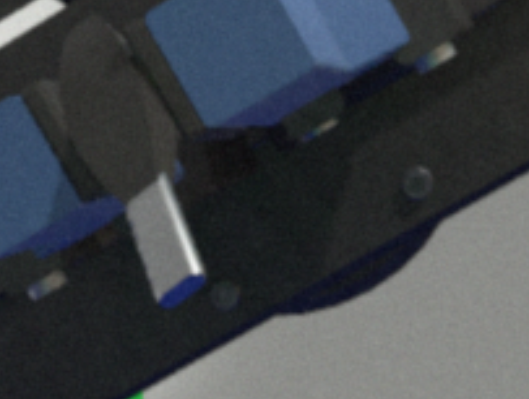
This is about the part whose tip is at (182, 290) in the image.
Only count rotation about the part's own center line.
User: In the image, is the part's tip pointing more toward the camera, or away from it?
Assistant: Toward
